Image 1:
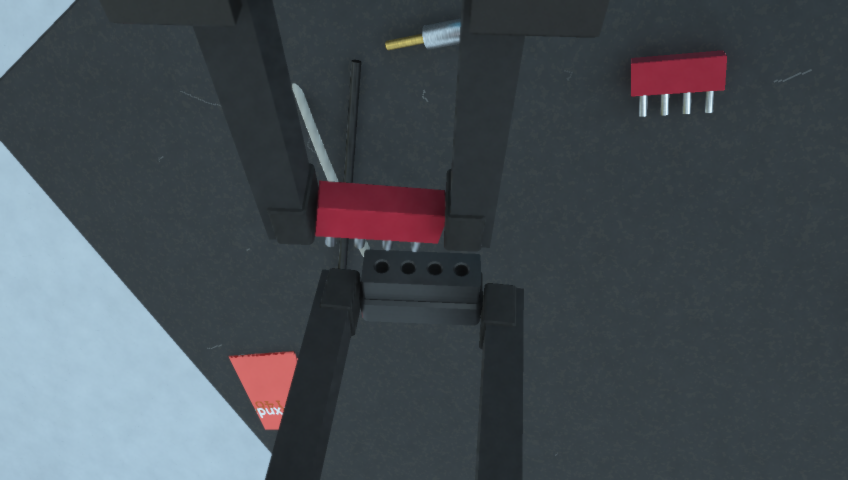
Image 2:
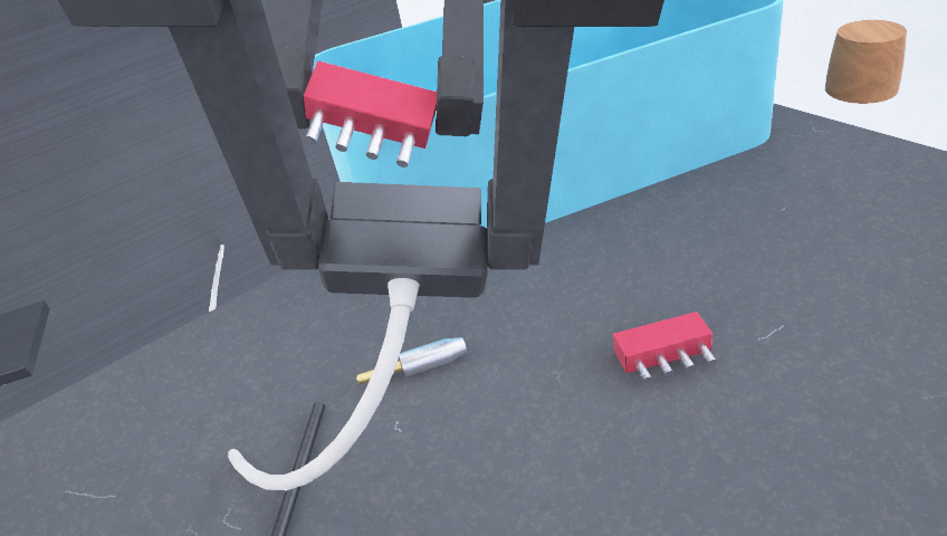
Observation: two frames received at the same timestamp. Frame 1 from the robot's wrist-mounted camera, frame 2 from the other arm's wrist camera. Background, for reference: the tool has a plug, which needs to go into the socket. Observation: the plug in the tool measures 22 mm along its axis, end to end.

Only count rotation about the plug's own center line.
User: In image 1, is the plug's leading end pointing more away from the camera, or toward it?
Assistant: Away
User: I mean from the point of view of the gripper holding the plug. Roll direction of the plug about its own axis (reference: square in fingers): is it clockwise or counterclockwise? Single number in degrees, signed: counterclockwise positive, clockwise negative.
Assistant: 6
